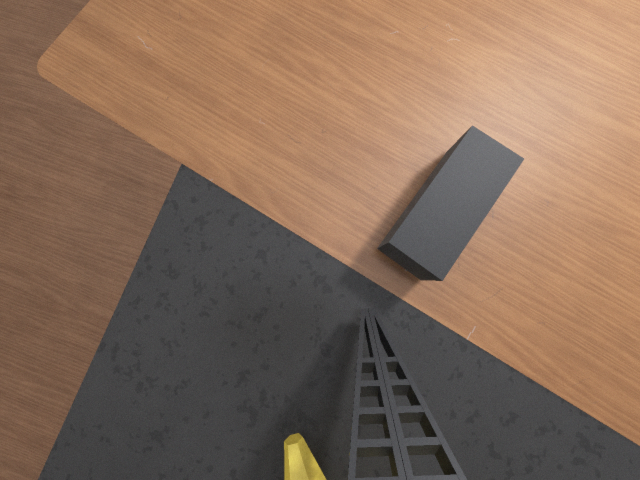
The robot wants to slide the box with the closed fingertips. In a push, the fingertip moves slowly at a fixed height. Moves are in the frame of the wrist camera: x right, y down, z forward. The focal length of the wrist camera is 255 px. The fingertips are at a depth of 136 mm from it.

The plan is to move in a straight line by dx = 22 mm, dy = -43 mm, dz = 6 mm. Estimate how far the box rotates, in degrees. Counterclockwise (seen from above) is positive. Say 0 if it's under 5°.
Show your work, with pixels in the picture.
The push goes from (367, 313) to (404, 232).
In the picture, it goes mostly up.
The center of mass is at (445, 207). Projected to the push's height, it's at (441, 209).
The push's line passes left of the center of mass.
Pushing up, left of the center of mass, turns it clockwise.
Answer: -7
